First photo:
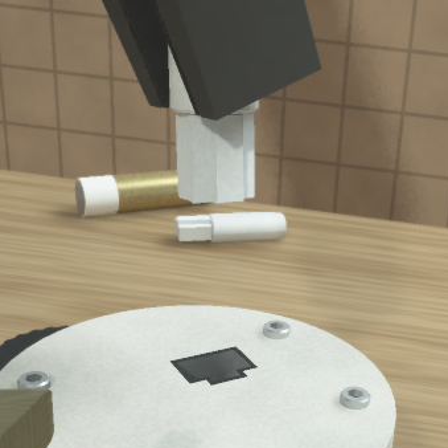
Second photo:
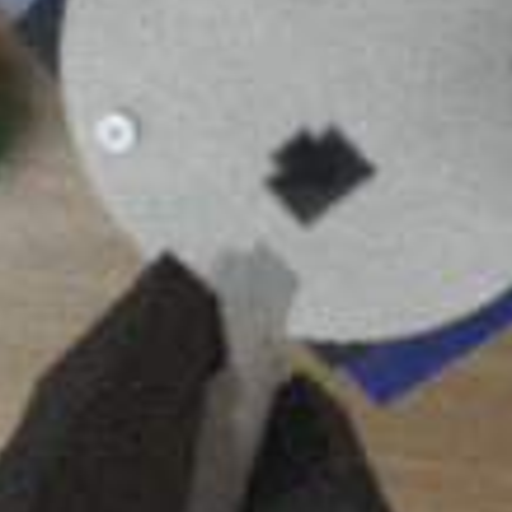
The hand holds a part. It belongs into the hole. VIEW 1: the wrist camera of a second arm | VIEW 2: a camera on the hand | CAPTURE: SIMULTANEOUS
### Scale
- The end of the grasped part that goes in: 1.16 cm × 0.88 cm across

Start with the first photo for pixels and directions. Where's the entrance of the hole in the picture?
[213, 364]
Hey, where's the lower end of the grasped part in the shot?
[216, 197]
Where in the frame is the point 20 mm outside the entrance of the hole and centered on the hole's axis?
[215, 269]
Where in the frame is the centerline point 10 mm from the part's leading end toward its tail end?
[215, 140]
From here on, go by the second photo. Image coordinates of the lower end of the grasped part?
[248, 284]
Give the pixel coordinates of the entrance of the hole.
[318, 177]
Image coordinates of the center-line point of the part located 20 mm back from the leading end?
[210, 386]
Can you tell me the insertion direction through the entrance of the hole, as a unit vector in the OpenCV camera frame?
[0.34, -0.51, 0.79]
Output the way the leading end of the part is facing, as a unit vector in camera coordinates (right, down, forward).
[0.26, -0.63, 0.74]
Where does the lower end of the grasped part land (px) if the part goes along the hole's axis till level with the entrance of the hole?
[319, 176]
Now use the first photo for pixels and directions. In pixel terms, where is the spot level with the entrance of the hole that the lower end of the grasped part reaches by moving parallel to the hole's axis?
[213, 364]
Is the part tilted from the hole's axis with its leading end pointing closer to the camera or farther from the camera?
Closer
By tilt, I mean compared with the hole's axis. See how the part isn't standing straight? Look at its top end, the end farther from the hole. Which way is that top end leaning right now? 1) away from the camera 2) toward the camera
1
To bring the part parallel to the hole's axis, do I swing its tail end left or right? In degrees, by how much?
Right, 2.2 deg
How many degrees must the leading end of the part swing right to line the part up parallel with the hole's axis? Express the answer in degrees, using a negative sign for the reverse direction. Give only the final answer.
-2.2
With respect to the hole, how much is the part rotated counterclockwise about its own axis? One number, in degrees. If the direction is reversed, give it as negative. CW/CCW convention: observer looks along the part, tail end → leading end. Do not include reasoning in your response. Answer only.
0.0
